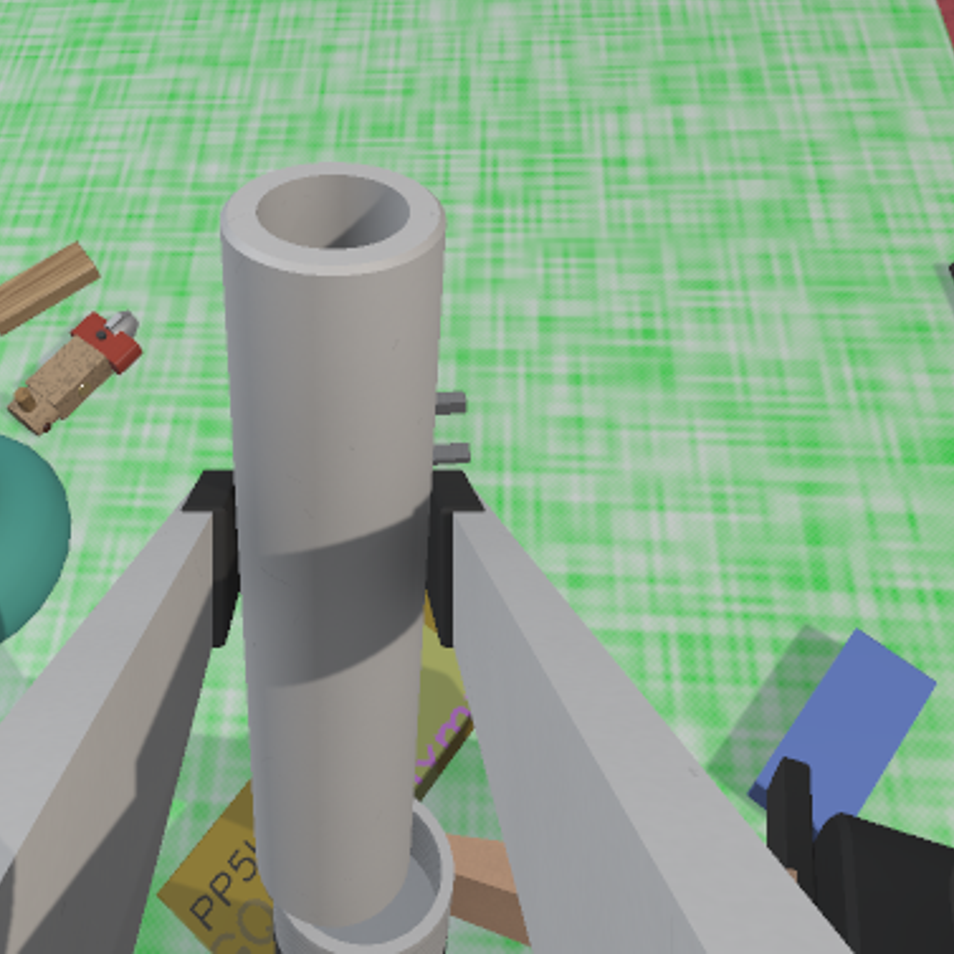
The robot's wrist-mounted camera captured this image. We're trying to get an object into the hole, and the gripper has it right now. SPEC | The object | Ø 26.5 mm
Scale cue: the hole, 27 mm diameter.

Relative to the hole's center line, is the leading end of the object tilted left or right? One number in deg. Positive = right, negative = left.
1
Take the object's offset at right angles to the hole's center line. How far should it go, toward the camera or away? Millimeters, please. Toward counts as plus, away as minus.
+1.8 mm
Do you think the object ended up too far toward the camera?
No
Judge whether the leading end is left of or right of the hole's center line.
left
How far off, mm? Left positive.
5.2 mm
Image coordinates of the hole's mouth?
(363,863)
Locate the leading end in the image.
(333,848)
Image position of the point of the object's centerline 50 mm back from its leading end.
(333,650)
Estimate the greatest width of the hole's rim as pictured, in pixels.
158 px
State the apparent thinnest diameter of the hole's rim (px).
151 px
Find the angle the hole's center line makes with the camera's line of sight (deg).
31°
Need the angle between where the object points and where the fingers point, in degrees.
60°
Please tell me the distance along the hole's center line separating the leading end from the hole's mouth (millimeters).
0.9 mm
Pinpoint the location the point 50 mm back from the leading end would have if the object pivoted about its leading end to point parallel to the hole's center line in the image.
(337,650)
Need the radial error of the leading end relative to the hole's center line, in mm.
5.5 mm
